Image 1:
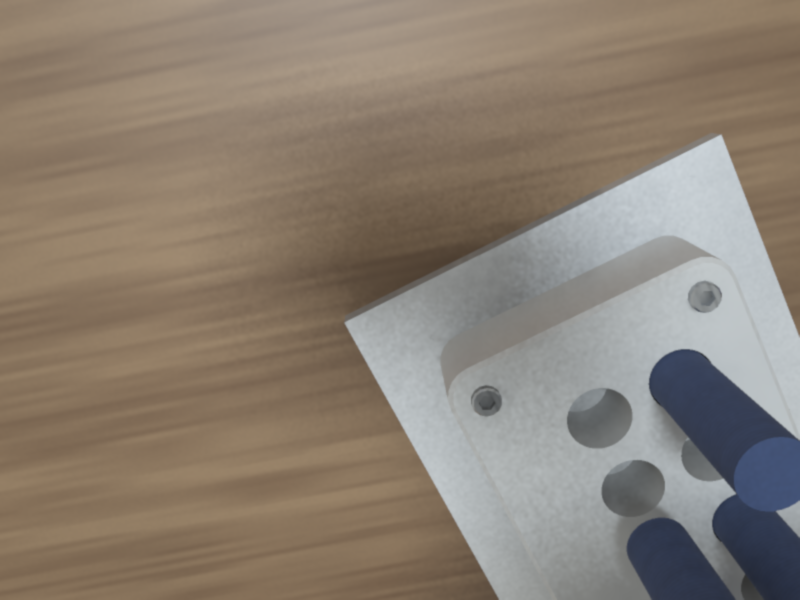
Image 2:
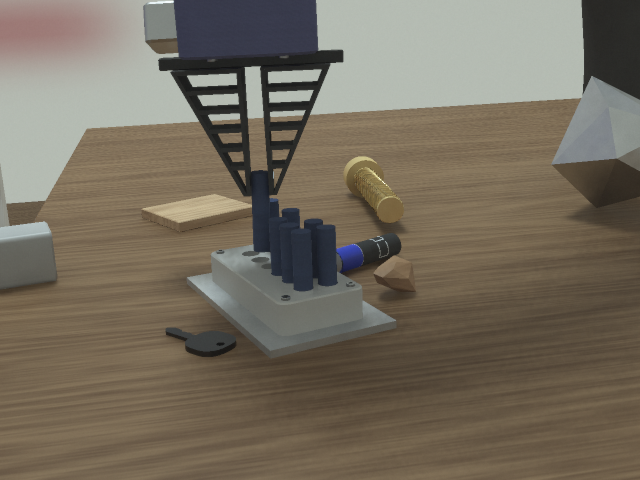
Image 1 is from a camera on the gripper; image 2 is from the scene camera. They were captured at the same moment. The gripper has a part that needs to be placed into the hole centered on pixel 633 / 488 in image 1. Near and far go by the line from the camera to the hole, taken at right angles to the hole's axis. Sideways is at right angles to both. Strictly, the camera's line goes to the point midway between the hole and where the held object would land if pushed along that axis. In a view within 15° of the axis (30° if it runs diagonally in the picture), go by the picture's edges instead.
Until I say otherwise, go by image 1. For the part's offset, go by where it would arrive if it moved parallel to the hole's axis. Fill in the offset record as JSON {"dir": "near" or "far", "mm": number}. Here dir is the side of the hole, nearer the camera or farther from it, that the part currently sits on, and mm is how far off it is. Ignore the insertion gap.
{"dir": "far", "mm": 6}
